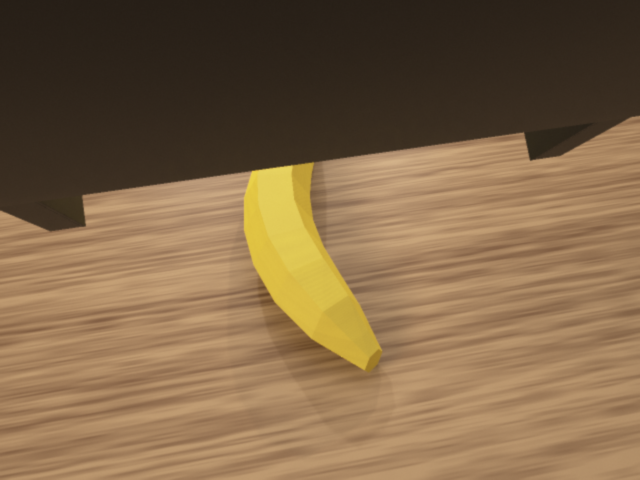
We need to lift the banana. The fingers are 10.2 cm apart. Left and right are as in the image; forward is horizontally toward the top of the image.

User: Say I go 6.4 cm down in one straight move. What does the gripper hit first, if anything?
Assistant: Nothing
